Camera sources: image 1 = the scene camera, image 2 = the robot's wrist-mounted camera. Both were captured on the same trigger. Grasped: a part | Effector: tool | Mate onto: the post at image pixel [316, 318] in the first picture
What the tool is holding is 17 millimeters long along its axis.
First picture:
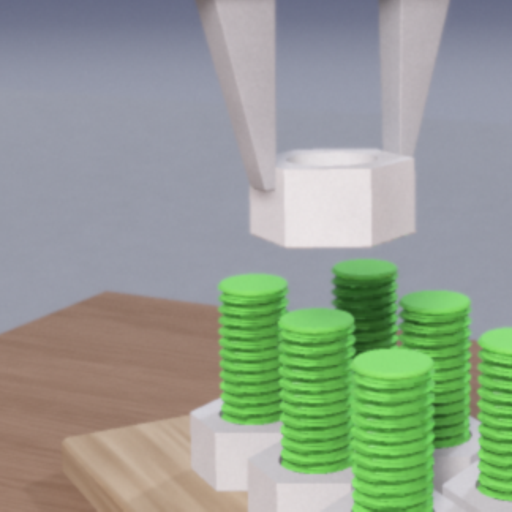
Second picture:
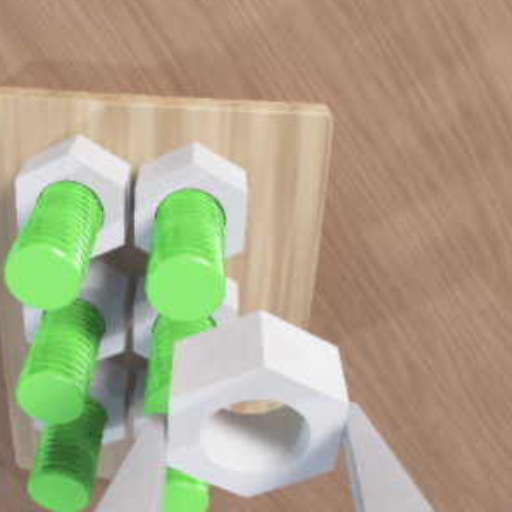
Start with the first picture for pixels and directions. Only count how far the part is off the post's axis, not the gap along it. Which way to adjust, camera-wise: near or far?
Far.
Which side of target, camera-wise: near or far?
Near.
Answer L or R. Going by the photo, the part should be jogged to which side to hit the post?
L
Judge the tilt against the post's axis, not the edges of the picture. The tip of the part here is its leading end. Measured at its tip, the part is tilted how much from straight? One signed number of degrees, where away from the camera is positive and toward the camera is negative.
-2.4°
